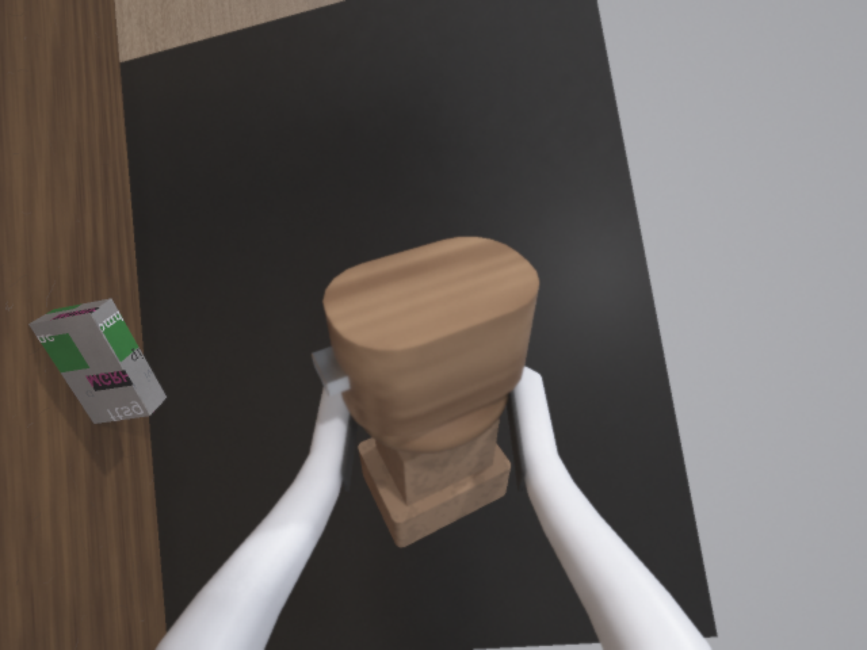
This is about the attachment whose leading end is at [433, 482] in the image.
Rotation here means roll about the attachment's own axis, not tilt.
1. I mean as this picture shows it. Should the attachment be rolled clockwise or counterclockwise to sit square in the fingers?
Clockwise
